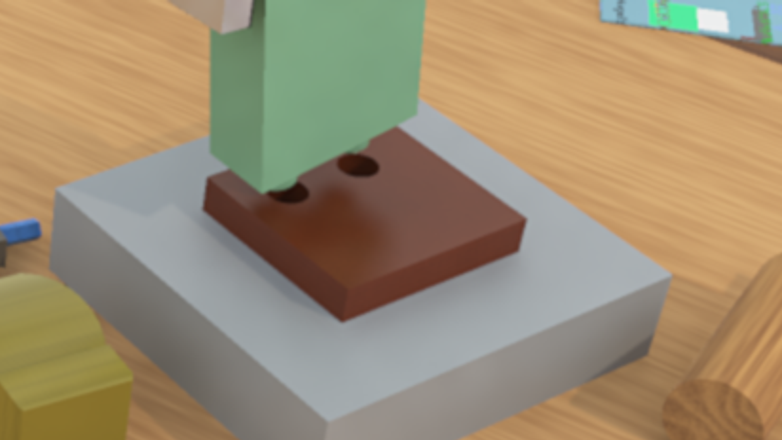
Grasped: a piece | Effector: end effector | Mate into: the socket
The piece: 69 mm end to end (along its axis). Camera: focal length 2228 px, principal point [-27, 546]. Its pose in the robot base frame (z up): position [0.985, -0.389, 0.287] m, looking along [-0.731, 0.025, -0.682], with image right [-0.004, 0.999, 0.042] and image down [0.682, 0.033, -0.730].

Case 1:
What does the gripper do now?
Swing the piece's back end 6° right and 6° away from the camera, pivoting on its lower end. Move the piece 0.0027 m right and 0.0017 m away from the camera. Then slide it straight in.

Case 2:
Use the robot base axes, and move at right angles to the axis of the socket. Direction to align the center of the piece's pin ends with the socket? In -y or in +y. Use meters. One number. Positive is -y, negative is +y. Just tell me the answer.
-0.0030

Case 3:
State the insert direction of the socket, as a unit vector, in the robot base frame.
[0.00, 0.00, -1.00]

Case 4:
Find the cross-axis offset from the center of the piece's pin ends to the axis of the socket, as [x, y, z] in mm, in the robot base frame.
[-1.1, 3.0, 0.0]

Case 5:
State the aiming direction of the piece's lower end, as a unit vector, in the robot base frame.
[-0.08, 0.12, -0.99]

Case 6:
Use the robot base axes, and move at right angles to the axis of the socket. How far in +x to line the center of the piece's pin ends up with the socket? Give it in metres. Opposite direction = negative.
-0.0011

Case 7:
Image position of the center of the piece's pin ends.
[312, 160]

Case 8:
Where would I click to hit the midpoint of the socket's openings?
[323, 178]

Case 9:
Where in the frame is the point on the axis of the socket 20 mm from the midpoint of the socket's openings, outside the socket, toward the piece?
[337, 95]

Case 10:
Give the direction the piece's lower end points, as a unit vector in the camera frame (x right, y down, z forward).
[0.08, 0.67, 0.73]

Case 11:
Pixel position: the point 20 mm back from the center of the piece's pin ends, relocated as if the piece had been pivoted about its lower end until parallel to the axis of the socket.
[327, 76]

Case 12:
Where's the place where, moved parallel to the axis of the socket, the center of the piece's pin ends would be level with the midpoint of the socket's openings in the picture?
[309, 180]
